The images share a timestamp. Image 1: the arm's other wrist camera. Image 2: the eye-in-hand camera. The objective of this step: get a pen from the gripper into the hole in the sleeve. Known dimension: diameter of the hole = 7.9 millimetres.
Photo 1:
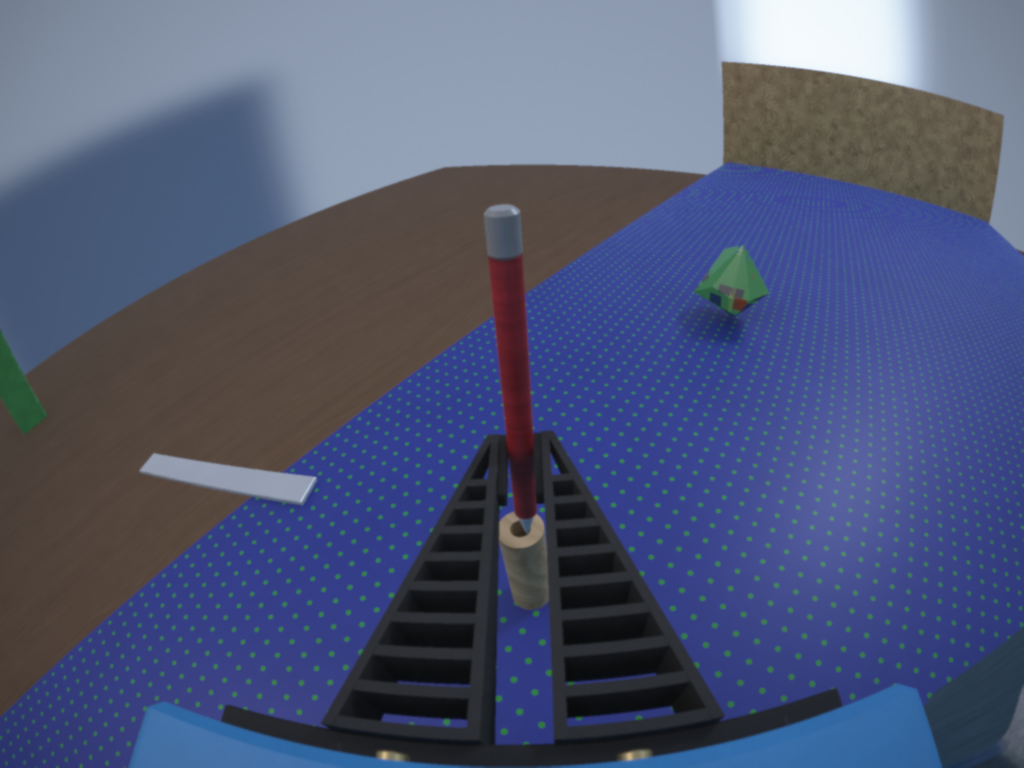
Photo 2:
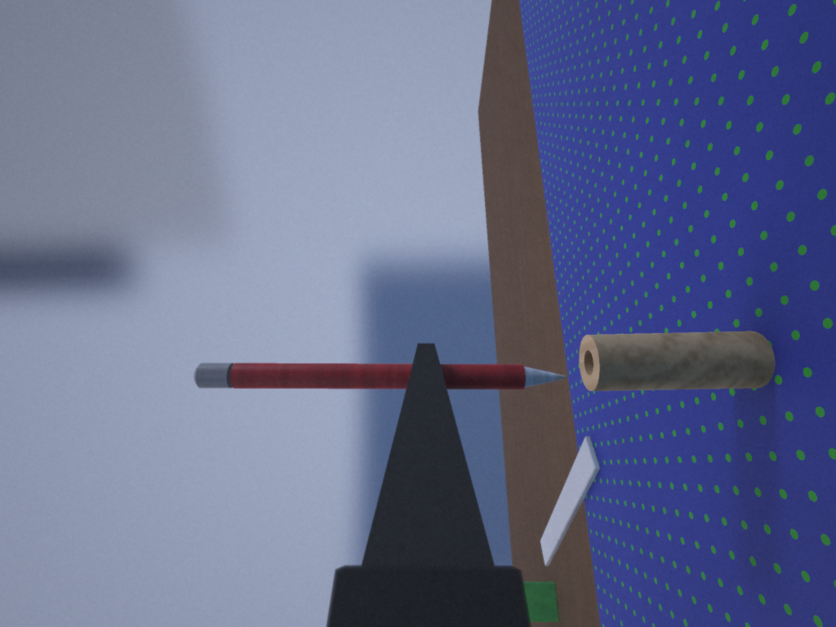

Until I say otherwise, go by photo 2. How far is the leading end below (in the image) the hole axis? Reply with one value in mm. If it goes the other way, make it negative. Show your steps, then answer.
Leading end at (565, 377), hole at (588, 362)
Gap along the axis ≈ 10.3 mm
Pushed straight in, it lands at (601, 376)
Its miss has a component of 14.0 px down in the image
Scale that way ≈ 3.35 px/mm
Offset = 14.0 / 3.35 = 4.2 mm
Final answer: 4.2
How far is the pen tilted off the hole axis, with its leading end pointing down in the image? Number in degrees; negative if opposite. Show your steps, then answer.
Leading end at (565, 377)
50 mm back along its center line: (393, 376)
If it were straight, that would be at (394, 380)
The difference has a component of 4.2 px up in the image
At about 3.46 px/mm, that's 4.2 / 3.46 = 1.2 mm
Its back end leans asin(1.2 / 50) = 1° that way, so its leading end points down in the image
Final answer: 1
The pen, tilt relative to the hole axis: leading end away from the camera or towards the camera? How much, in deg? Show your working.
If it were straight, the pen would be seen about 73° from end-on
It's seen about 71° from end-on
Its back end leans 73 - 71 = 2° towards the camera, so its leading end points away from the camera
Final answer: 2 degrees away
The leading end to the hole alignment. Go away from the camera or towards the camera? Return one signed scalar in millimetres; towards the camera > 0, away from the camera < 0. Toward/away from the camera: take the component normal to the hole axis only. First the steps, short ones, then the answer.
Photo 2: leading end at (565, 377), hole at (588, 362)
Photo 1: leading end at (527, 533), hole at (520, 528)
Let g be the gap along the axis, d the offset away from photo 2's camera, and s the offset downward in photo 2
s ≈ 4.2 mm
In photo 2 it looks 6.5 mm out along the axis: 0.94 g + 0.33 d - 0.01 s = 6.5
In photo 1 it looks 2.1 mm across the axis (right is positive): -0.57 d - 0.82 s = 2.1
Solving: g = 10.4 mm, d = -9.7 mm
Final answer: -9.7
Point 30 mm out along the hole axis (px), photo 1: (510, 473)
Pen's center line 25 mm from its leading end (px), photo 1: (523, 485)
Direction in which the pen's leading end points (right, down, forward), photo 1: [0.07, 0.81, 0.59]
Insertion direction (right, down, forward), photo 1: [0.12, 0.81, 0.57]
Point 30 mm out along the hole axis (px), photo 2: (492, 364)
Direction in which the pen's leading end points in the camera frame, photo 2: [1.00, 0.01, 0.01]
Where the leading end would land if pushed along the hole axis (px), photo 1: (530, 549)
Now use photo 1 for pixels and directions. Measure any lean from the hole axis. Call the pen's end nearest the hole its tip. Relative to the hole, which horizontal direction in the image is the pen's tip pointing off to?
Left
